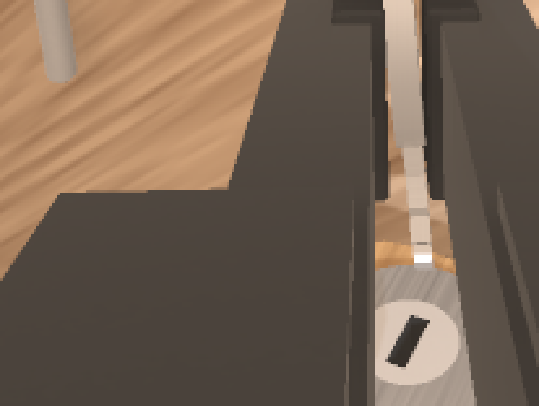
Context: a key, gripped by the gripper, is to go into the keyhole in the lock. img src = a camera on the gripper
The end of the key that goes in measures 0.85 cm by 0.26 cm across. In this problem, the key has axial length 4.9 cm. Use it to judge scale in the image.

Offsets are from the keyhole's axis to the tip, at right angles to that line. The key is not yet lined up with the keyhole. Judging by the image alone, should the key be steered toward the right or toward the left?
Toward the left

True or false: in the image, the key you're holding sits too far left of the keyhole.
False

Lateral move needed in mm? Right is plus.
-2.7 mm

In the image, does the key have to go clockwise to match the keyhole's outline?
Yes.

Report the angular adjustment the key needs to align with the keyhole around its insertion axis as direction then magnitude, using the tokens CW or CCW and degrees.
CW 25.6

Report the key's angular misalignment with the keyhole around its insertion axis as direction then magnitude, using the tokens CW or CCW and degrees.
CCW 25.6

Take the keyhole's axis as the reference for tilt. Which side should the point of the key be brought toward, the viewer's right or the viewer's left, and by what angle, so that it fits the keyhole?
The viewer's left, 2.6°

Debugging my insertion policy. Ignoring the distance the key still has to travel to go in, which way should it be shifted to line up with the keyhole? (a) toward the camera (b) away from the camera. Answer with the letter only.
a
